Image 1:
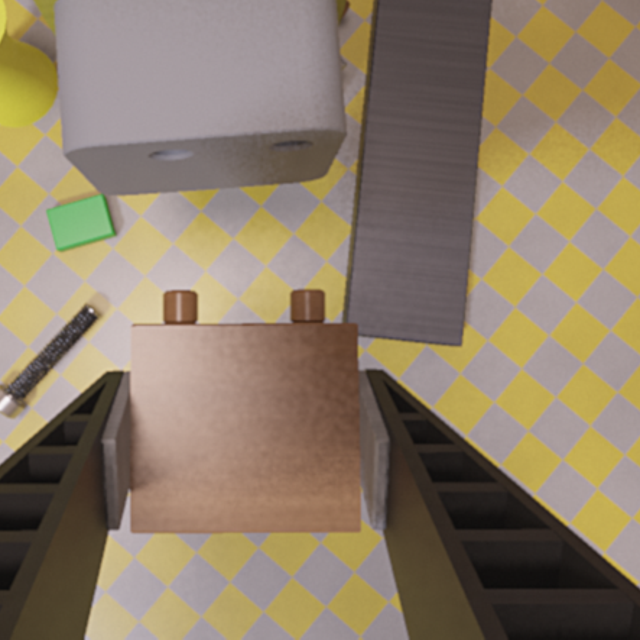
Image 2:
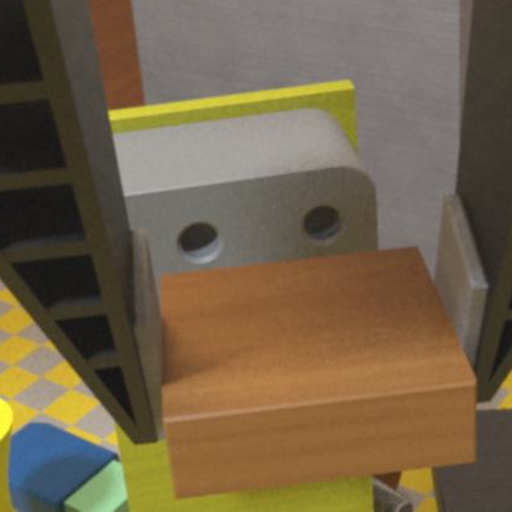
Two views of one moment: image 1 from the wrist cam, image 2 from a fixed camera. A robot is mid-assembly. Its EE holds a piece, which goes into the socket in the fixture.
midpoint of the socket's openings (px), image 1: (231, 150)
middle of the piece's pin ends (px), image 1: (243, 290)
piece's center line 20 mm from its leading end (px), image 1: (244, 400)
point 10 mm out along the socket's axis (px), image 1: (234, 201)
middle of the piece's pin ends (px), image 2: (288, 275)
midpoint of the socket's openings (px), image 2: (262, 233)
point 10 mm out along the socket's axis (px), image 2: (270, 259)
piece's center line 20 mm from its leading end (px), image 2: (303, 345)
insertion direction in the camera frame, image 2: [-0.17, -0.44, 0.88]
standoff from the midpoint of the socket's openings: 0.0276 m
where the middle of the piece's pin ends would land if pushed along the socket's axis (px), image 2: (261, 201)
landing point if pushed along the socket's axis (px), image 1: (232, 142)
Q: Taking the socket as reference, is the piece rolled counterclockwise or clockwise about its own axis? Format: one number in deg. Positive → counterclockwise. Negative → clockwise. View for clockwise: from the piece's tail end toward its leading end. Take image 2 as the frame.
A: 0
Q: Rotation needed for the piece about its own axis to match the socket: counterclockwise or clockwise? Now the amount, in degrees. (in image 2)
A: 0 degrees
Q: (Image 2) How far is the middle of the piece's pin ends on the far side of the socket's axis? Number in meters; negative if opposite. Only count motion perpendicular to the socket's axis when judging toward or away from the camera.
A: -0.0064
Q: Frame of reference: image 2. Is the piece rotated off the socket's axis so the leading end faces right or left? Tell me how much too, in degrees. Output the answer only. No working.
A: 4 degrees right
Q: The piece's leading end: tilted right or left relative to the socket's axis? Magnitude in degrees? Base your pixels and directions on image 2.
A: 4 degrees right
